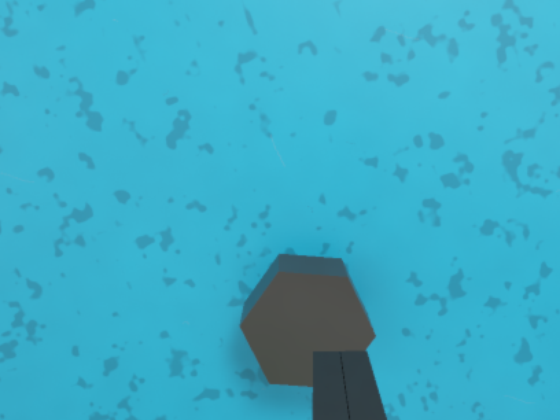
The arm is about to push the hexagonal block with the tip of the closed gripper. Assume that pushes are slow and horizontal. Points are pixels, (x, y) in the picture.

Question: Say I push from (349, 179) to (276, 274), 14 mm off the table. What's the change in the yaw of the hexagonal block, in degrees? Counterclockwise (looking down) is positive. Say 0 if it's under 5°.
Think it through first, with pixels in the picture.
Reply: In the picture, it goes mostly down.
The center of mass is at (306, 318).
The push's line passes left of the center of mass.
Pushing down, left of the center of mass, turns it counterclockwise.
Answer: 25
